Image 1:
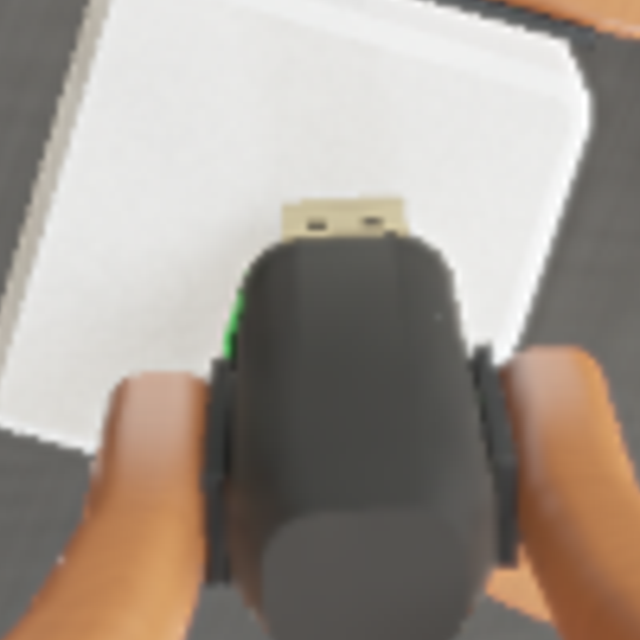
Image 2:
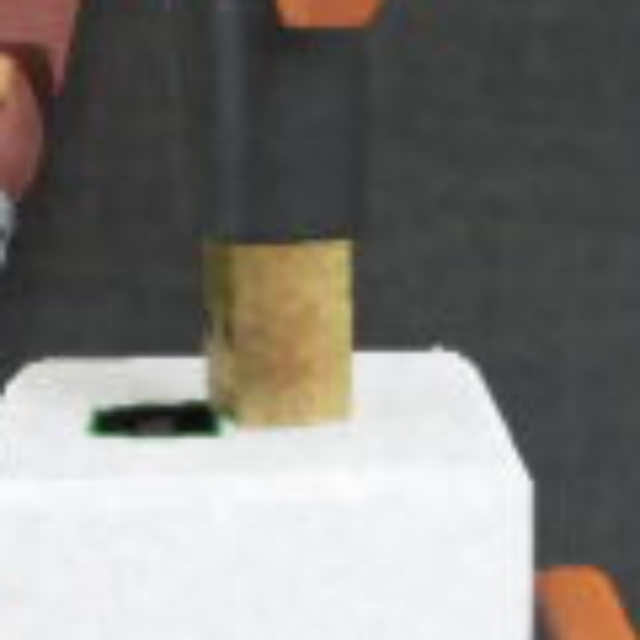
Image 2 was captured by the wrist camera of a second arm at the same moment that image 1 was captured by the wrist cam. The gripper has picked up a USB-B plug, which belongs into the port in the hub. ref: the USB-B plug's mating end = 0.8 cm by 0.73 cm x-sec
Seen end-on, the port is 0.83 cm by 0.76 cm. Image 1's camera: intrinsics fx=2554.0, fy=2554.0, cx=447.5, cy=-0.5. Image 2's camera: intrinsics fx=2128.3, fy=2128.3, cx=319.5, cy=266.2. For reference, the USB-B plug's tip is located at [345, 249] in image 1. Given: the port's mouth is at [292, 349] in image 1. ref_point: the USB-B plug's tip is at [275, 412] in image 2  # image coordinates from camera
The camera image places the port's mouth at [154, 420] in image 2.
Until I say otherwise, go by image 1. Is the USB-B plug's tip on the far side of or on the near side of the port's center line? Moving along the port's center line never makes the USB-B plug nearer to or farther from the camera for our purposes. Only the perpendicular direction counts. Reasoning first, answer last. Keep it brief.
Image 1: tip at [345, 249], port at [292, 349]
Image 2: tip at [275, 412], port at [154, 420]
Let g be the gap along the axis, d the offset away from image 1's camera, and s the offset to the right in image 1
s ≈ 3.6 mm
In image 1 it looks -6.4 mm out along the axis: 0.35 g + 0.94 d - 0.03 s = -6.4
In image 2 it looks 0.2 mm out along the axis: 0.97 g - 0.07 d - 0.25 s = 0.2
Solving: g = 0.6 mm, d = -6.9 mm
Answer: Near side
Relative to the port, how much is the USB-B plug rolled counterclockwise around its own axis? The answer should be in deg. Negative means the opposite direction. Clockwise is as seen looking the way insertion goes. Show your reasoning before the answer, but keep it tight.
Across its tip, its midline runs from [284, 253] to [406, 246]
Matched to the port, that would run from [286, 233] to [403, 266]
So it's rolled about 20° counterclockwise
Answer: 20
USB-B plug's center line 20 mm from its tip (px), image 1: [352, 360]
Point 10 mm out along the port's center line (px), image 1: [292, 406]
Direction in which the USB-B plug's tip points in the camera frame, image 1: [-0.06, -0.22, 0.97]
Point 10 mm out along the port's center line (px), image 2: [149, 268]
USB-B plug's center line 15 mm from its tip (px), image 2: [270, 181]
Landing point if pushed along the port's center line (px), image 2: [275, 422]
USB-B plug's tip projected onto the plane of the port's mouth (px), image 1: [345, 246]
